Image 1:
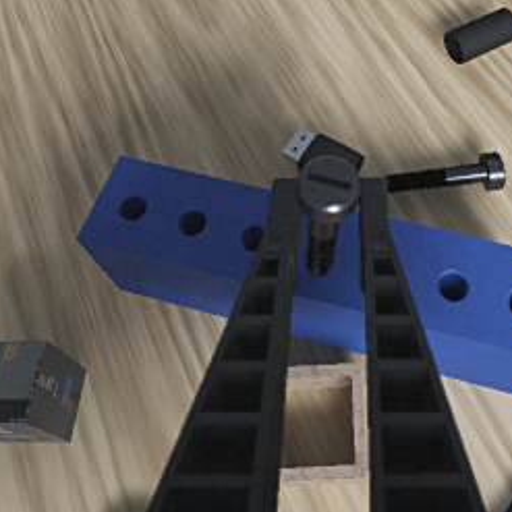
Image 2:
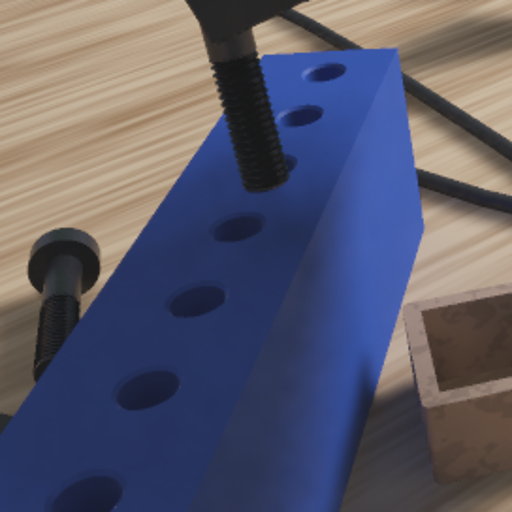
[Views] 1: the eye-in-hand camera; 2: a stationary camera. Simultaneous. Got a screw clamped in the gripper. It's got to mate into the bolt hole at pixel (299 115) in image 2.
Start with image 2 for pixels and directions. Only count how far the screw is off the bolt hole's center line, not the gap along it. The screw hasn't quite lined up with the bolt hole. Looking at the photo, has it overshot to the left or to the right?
It has overshot to the left.

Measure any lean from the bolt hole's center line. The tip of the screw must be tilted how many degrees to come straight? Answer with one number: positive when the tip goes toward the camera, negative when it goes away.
-6°

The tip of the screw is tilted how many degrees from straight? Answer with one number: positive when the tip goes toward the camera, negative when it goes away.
+6°

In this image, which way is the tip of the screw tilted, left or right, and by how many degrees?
Right, 3 degrees

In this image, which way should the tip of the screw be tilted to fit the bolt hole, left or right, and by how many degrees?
Left, 3 degrees

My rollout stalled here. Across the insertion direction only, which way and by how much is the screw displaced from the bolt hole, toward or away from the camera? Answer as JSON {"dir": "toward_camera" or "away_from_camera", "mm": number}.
{"dir": "toward_camera", "mm": 38.4}

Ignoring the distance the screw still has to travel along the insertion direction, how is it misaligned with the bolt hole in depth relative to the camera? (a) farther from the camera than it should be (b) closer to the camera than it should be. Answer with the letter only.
b

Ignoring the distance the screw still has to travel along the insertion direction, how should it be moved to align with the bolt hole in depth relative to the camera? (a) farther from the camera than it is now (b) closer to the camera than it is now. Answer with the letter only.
a
